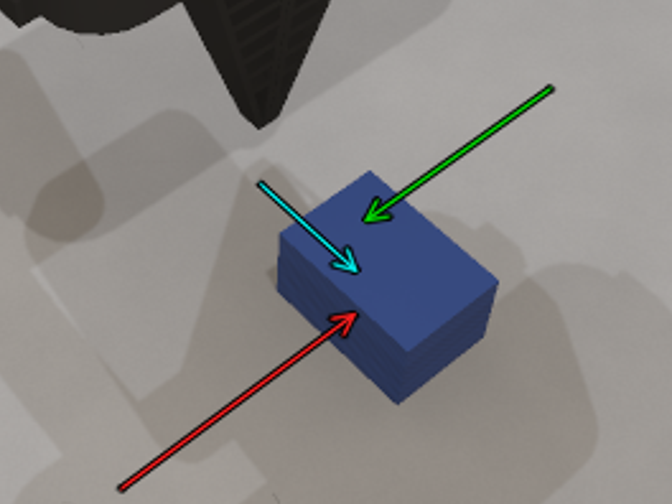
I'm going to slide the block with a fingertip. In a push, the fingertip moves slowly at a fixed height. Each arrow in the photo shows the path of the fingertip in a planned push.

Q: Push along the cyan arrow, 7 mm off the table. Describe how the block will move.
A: It slides along with almost no turn.
